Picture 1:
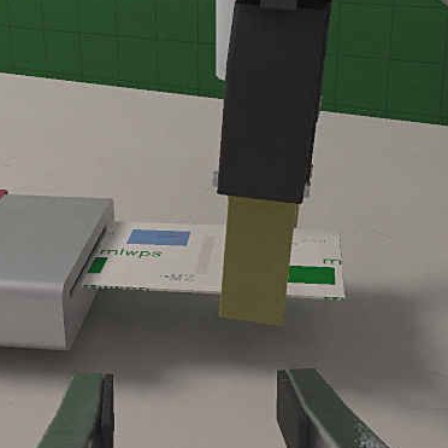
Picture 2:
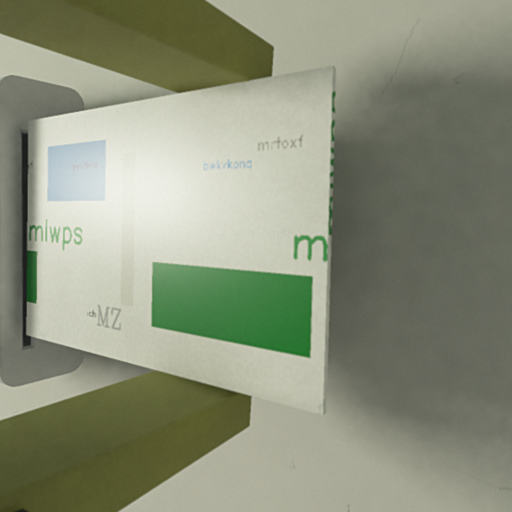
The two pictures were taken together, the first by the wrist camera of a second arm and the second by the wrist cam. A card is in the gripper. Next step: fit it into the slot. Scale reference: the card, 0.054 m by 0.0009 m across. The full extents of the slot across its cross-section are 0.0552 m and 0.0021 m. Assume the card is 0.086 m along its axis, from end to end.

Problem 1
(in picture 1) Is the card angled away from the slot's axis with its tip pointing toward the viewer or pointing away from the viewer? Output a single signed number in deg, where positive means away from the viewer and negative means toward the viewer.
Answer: 0
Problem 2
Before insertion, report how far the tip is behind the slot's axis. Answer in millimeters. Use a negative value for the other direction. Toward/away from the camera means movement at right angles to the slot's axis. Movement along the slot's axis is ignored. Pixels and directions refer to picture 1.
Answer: +2
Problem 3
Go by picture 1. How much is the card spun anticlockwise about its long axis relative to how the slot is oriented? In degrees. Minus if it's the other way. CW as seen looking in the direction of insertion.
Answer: -1
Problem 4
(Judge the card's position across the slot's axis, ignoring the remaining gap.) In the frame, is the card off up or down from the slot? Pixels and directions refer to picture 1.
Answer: up
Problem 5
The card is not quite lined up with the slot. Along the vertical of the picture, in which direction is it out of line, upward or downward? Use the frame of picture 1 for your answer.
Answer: Upward
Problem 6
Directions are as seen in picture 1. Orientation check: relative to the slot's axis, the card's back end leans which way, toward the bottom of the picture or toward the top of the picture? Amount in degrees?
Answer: 0°
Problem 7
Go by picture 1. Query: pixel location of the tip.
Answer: (98, 251)
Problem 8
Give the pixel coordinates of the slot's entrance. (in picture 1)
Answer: (90, 258)
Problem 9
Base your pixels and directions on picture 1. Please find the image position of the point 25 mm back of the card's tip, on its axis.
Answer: (166, 254)
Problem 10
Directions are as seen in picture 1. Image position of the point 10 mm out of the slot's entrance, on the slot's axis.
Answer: (117, 259)
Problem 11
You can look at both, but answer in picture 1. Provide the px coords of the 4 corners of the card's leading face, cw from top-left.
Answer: (113, 222), (113, 224), (81, 285), (81, 282)
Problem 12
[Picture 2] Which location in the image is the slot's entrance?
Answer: (27, 240)
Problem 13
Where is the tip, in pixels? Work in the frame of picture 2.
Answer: (28, 228)
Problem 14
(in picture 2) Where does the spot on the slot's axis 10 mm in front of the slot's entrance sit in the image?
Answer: (50, 242)
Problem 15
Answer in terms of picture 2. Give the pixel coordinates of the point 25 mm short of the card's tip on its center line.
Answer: (89, 231)
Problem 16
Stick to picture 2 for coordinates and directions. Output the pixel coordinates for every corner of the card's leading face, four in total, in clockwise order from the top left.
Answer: (28, 126), (31, 127), (29, 329), (26, 329)
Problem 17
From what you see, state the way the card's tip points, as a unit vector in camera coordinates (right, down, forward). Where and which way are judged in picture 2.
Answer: [-0.79, -0.04, 0.61]
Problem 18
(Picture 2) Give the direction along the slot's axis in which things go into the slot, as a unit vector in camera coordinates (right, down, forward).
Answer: [-0.80, -0.04, 0.60]
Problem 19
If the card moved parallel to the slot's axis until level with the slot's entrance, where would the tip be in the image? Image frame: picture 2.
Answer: (23, 228)
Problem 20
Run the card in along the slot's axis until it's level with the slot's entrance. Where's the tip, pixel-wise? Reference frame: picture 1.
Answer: (92, 251)
